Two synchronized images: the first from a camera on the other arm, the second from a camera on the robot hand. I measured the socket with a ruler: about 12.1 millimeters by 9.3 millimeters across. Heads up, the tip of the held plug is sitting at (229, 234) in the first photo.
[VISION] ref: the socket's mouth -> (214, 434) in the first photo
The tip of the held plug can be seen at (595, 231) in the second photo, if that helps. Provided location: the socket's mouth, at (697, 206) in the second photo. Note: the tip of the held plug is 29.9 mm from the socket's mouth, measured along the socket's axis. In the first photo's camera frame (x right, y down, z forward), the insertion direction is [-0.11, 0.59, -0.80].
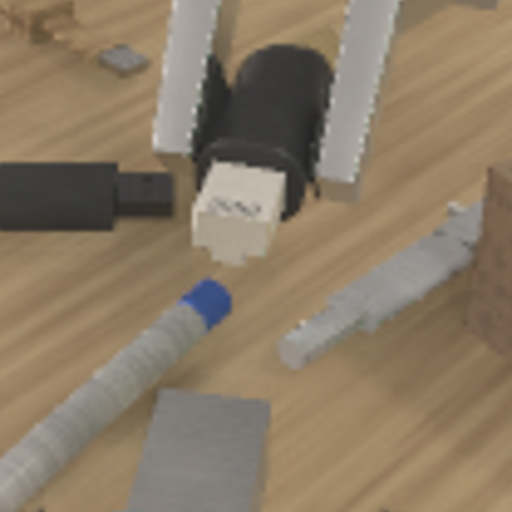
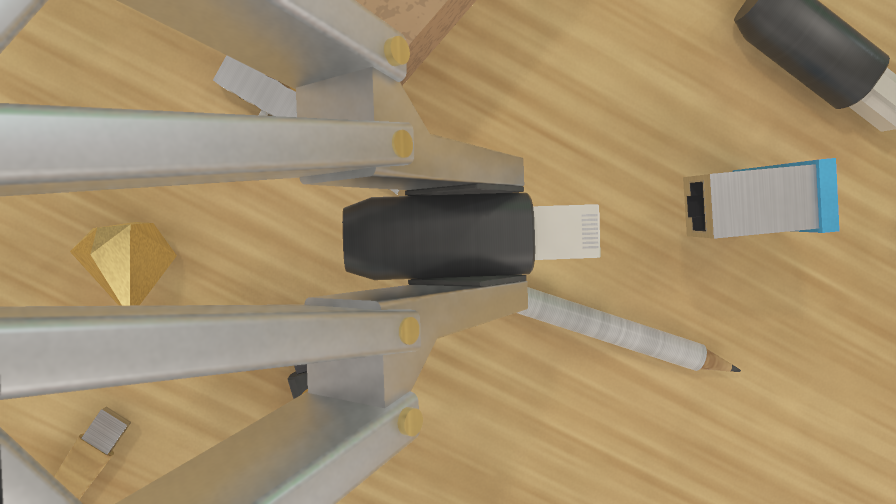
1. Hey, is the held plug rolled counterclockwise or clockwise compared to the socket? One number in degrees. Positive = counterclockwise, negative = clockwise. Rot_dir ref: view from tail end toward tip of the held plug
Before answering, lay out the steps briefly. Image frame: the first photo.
Across its tip, its midline runs from (191, 227) to (267, 240)
Matched to the socket, that would run from (191, 229) to (267, 239)
So it's rolled about 2° counterclockwise
So: 2

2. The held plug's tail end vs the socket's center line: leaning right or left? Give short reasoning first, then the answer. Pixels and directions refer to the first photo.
Tip at (229, 234)
50 mm back along its center line: (287, 85)
If it were straight, that would be at (271, 82)
The difference has a component of 16.6 px right
At about 5.6 px/mm, that's 16.6 / 5.6 = 3.0 mm
Its tail end leans asin(3.0 / 50) = 3° that way, so its tip points left
So: Right

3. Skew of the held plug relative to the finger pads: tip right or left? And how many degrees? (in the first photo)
0°

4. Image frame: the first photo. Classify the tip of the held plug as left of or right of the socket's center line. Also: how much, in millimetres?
5.2 mm left

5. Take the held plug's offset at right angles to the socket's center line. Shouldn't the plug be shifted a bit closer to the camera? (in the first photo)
No

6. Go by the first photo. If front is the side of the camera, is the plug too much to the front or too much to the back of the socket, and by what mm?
Too much to the front, 12.9 mm.

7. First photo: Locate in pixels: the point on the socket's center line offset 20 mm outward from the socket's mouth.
(235, 347)

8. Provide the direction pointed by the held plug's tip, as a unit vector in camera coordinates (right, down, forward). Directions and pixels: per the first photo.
[-0.17, 0.58, -0.79]

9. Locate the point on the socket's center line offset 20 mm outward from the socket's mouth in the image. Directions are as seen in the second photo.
(618, 214)

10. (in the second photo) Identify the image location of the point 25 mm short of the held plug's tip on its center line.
(484, 234)

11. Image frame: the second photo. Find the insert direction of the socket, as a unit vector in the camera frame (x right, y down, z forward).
[0.99, -0.10, 0.06]

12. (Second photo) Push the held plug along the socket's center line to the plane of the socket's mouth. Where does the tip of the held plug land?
(726, 218)

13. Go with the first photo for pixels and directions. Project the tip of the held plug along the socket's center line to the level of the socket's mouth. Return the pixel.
(195, 356)

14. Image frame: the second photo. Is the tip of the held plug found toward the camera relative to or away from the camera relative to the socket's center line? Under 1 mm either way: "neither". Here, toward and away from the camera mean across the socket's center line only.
Toward

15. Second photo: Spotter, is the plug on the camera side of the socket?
Yes
